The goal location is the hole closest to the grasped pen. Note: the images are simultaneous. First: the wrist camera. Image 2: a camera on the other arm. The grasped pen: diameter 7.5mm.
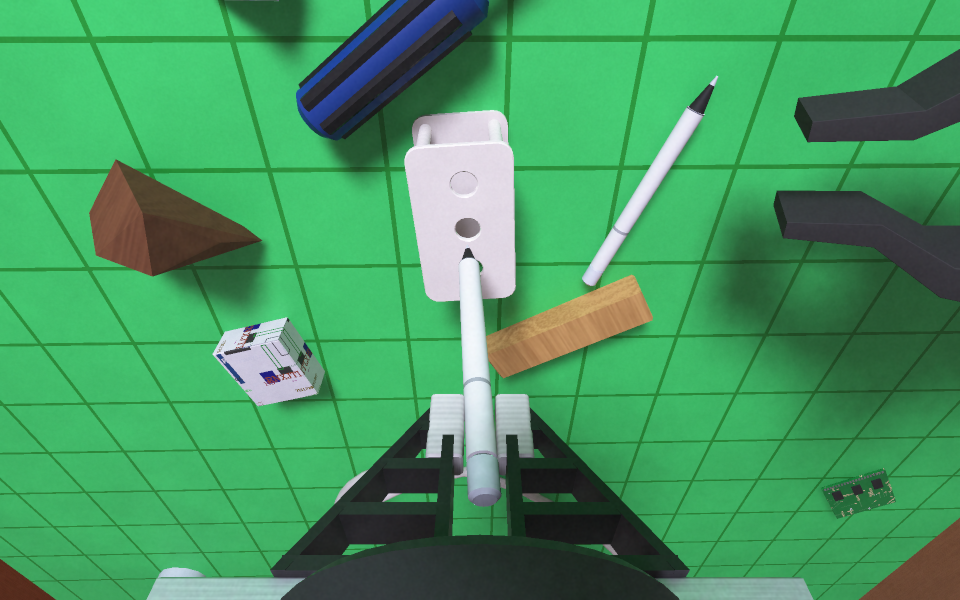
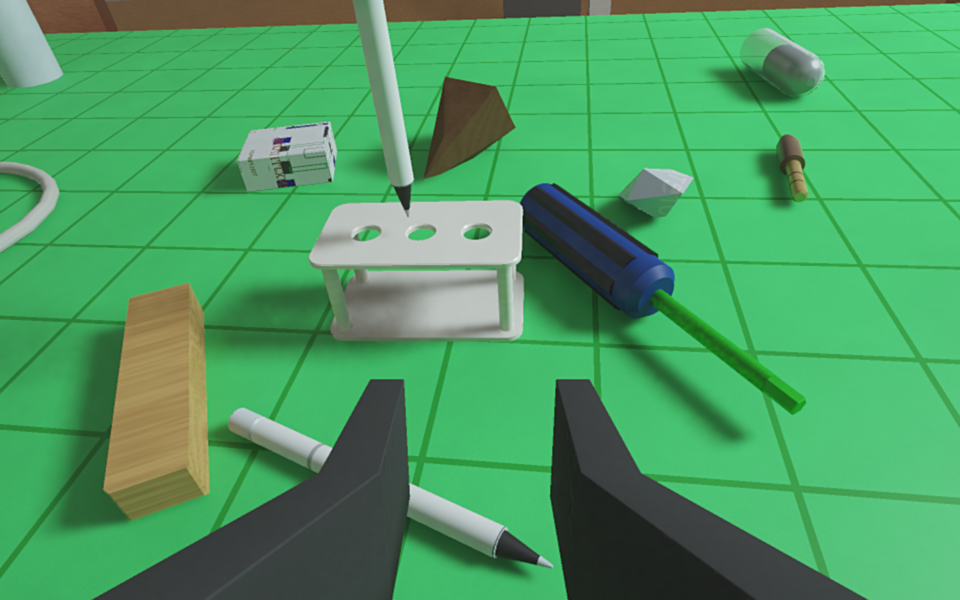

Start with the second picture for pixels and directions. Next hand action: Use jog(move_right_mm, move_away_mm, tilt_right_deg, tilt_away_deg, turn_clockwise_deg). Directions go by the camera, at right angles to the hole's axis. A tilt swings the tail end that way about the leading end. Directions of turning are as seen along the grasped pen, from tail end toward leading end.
jog(3.3, -1.2, 1, 2, 0)
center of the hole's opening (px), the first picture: (467, 229)
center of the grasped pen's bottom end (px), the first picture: (467, 245)
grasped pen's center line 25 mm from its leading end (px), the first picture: (470, 285)
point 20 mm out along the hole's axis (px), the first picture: (467, 259)
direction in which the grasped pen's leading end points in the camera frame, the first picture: [-0.06, -0.64, 0.77]
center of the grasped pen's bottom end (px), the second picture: (408, 217)
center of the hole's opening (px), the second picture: (420, 231)
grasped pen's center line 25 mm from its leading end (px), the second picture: (395, 147)
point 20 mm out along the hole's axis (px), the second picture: (412, 178)
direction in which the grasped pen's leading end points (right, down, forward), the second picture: [0.08, 0.75, 0.66]
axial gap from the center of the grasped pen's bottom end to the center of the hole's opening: 5.7 mm
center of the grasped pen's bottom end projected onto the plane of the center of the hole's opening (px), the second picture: (410, 231)
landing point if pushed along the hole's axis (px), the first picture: (467, 237)
